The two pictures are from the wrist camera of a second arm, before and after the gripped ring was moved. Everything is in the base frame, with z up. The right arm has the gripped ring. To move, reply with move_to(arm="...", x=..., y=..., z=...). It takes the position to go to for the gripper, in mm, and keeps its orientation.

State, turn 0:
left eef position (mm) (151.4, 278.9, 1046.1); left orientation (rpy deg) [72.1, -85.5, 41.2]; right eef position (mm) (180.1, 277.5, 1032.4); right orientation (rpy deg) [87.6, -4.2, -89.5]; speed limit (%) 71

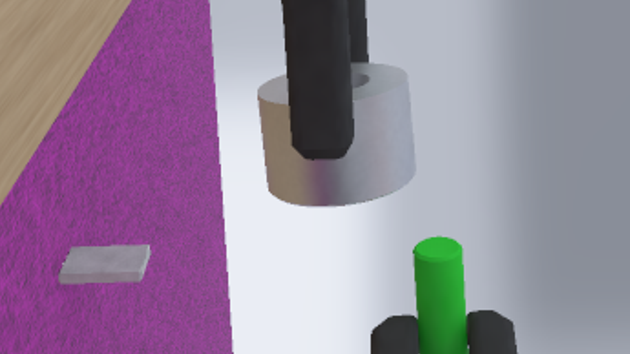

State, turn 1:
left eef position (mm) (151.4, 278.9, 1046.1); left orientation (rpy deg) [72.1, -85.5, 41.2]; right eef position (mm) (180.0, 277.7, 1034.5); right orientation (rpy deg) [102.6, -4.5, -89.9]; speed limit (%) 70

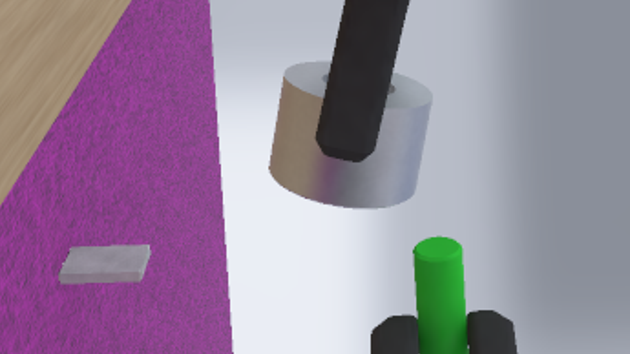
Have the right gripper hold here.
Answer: move_to(arm="right", x=180.0, y=277.7, z=1034.5)
